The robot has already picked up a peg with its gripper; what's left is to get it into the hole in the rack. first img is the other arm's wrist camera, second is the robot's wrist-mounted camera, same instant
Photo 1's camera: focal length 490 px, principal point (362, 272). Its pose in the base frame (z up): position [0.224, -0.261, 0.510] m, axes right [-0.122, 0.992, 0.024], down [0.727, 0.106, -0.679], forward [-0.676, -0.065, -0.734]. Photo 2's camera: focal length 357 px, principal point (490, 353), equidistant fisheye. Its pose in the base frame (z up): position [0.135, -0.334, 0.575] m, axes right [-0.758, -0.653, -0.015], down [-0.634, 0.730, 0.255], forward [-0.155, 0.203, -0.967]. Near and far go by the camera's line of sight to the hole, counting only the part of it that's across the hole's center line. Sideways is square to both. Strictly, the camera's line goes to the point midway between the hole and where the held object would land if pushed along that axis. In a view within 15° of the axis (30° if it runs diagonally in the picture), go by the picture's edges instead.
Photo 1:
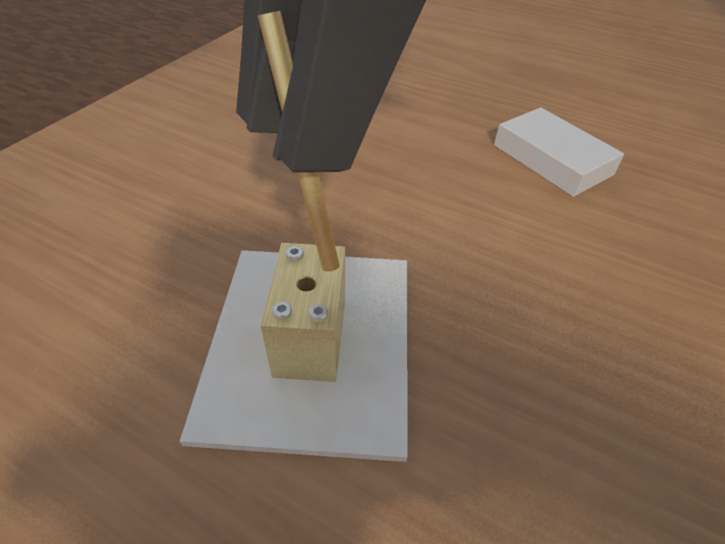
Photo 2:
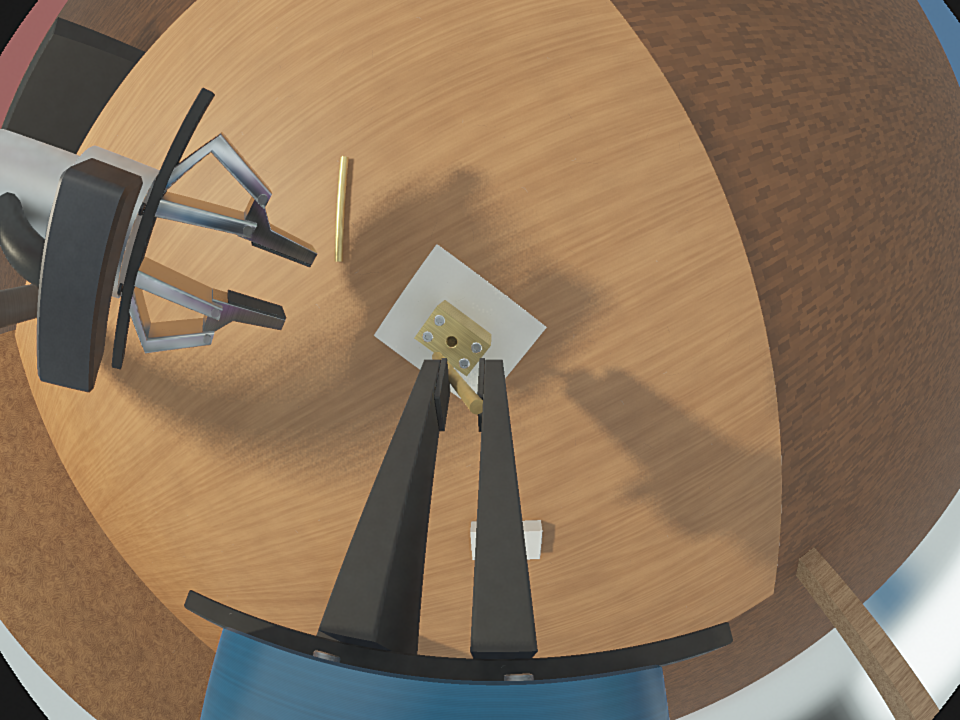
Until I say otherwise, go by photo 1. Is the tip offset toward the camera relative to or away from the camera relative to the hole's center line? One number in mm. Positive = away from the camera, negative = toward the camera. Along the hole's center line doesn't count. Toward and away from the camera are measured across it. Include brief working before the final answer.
Photo 1: tip at (330, 266), hole at (306, 283)
Photo 2: tip at (437, 356), hole at (451, 342)
Let g be the gap along the axis, d the offset away from photo 1's camera, and s the offset to the right in photo 1
s ≈ 7.6 mm
In photo 1 it looks 4.2 mm out along the axis: 0.66 g + 0.75 d - 0.03 s = 4.2
In photo 2 it looks -2.9 mm across the axis (right is positive): 1.0 d + 0.02 s = -2.9
Solving: g = 10.2 mm, d = -3.1 mm
Answer: -3.1
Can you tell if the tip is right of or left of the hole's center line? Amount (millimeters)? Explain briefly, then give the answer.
Tip at (330, 266), hole at (306, 283)
Gap along the axis ≈ 10.2 mm
Pushed straight in, it lands at (331, 289)
Its miss has a component of 24.6 px right
Scale that way ≈ 3.22 px/mm
Offset = 24.6 / 3.22 = 7.6 mm
Answer: right, 7.6 mm
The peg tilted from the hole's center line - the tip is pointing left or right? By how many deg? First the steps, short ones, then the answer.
Tip at (330, 266)
50 mm back along its center line: (288, 91)
If it were straight, that would be at (325, 110)
The difference has a component of 36.2 px left
At about 4.33 px/mm, that's 36.2 / 4.33 = 8.4 mm
Its back end leans asin(8.4 / 50) = 10° that way, so its tip points right
Answer: right, 10°
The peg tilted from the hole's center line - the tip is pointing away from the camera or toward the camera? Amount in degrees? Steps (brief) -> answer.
If it were straight, the peg would be seen about 43° from end-on
It's seen about 62° from end-on
Its back end leans 62 - 43 = 19° away from the camera, so its tip points toward the camera
Answer: toward, 19°
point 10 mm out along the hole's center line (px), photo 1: (304, 261)
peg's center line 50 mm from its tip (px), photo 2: (463, 389)
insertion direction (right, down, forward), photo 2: [0.02, -0.25, 0.97]
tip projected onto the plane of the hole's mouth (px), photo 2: (440, 351)
